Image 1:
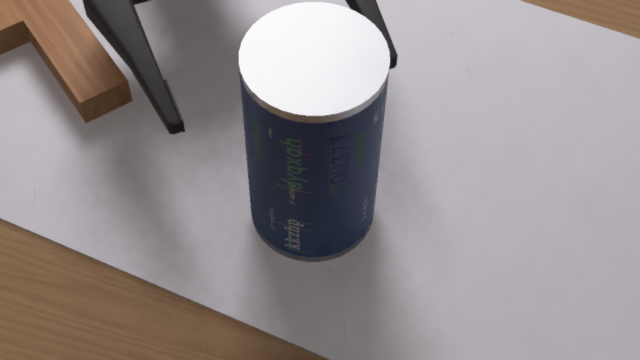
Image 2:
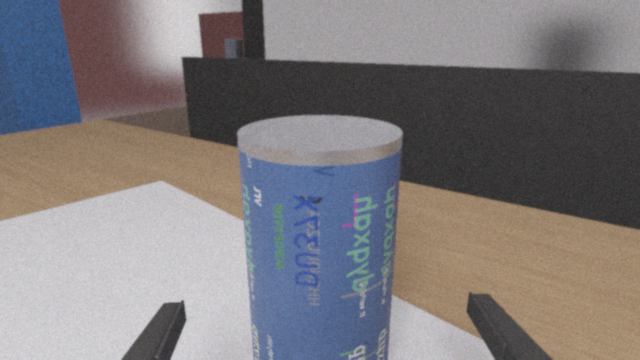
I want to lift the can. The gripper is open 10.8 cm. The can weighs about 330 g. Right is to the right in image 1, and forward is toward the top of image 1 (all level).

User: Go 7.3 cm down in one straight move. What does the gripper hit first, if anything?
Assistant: The L-shaped part
